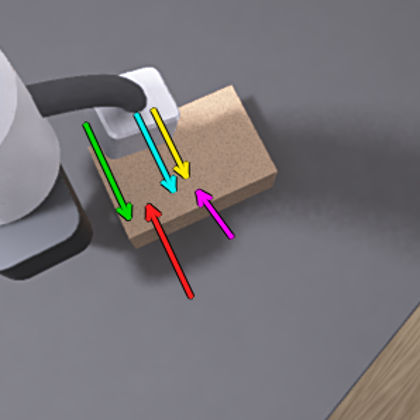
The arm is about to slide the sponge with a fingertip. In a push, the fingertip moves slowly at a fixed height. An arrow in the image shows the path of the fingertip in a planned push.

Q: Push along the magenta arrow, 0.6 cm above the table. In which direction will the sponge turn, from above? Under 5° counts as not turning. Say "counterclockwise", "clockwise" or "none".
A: none
